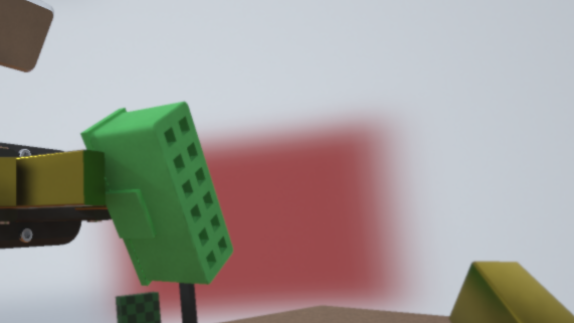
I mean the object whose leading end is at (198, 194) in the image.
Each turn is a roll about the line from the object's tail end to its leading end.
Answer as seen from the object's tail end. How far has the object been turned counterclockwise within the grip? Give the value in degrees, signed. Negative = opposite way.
-29.9
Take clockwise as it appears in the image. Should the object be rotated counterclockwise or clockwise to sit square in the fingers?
clockwise
